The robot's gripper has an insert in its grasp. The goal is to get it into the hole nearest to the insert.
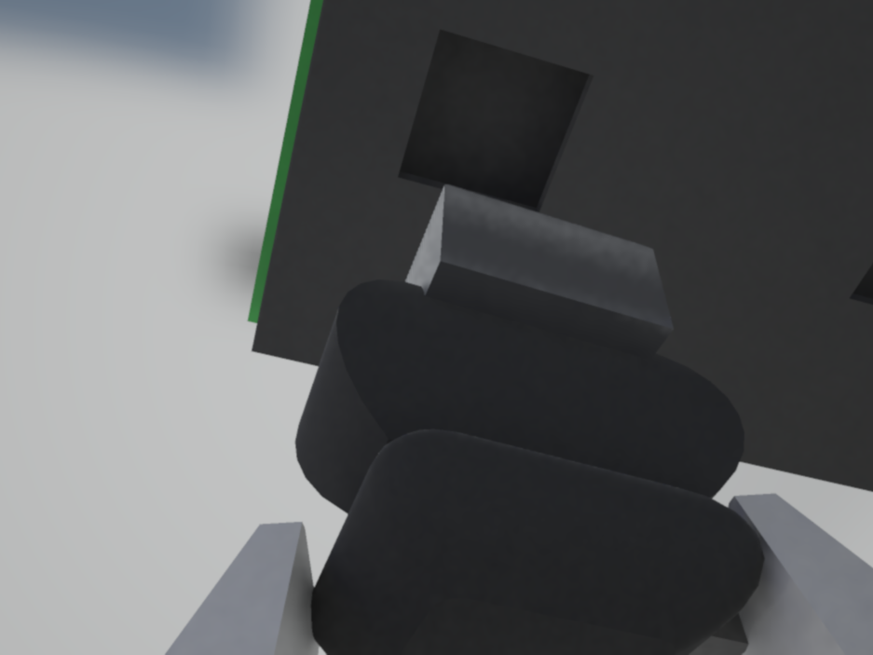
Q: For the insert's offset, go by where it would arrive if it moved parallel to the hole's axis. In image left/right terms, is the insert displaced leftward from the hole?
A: Yes

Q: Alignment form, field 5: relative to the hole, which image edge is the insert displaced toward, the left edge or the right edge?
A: Left edge

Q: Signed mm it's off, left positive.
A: 1.3 mm

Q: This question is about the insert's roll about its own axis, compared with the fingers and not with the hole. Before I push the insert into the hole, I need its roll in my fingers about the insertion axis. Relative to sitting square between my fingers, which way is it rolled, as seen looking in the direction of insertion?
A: Clockwise

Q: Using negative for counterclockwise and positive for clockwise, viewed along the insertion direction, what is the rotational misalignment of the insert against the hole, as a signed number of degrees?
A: +2°

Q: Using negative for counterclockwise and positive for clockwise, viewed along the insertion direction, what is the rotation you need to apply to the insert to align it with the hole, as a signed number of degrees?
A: -2°

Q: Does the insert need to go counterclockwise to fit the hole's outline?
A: Yes

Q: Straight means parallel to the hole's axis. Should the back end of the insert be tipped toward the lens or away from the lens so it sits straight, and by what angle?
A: Toward the lens, 8°

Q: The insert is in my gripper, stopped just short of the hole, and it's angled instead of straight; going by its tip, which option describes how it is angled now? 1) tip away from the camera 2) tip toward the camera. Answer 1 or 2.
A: 2

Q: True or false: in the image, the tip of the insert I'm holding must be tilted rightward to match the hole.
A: False

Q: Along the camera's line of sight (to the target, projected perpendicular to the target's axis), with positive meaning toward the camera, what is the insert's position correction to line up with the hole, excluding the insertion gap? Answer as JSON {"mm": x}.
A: {"mm": 3.8}
